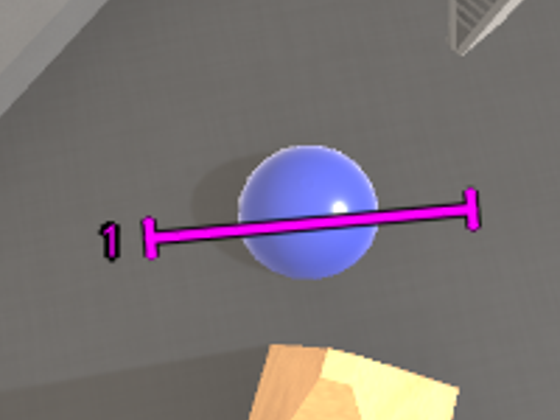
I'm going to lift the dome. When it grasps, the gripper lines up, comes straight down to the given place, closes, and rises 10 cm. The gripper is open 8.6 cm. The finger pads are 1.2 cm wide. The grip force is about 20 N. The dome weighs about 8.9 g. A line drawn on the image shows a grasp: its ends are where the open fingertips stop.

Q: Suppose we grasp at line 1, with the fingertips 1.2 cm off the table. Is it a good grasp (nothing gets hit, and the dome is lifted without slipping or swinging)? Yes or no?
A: No
